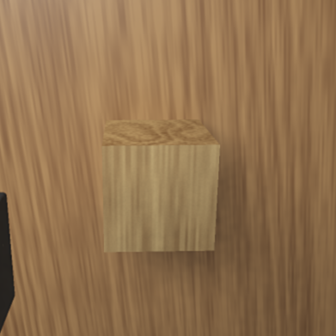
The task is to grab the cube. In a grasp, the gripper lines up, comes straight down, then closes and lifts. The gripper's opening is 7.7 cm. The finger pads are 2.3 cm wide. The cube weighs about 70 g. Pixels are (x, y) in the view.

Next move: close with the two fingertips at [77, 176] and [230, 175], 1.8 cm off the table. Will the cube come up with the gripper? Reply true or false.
true
